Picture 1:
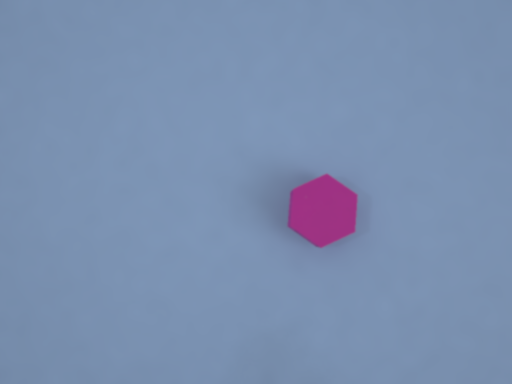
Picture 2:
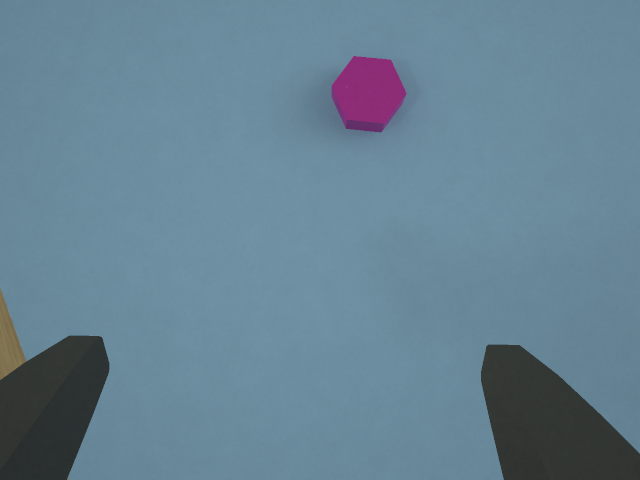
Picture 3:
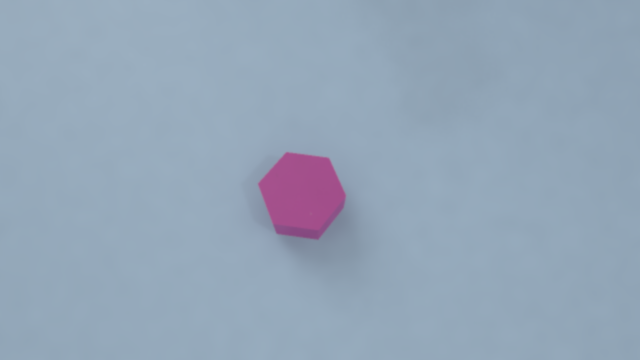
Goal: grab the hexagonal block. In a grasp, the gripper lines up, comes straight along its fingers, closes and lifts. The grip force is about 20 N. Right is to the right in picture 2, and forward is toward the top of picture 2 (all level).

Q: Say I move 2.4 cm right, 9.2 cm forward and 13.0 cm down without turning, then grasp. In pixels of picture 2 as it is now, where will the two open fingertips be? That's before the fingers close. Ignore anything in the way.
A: (266, 130) and (456, 132)

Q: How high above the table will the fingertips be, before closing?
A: 1.2 cm

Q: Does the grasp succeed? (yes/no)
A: no
